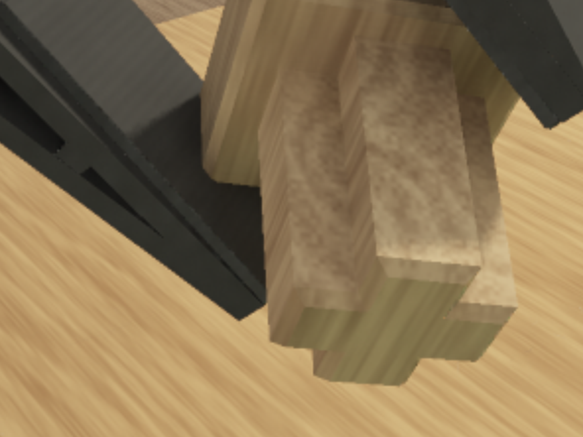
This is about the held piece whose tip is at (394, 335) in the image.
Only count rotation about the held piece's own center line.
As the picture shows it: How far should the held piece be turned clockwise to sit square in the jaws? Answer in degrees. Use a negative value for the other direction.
29

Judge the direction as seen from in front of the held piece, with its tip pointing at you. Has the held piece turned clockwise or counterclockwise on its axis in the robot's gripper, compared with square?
counterclockwise
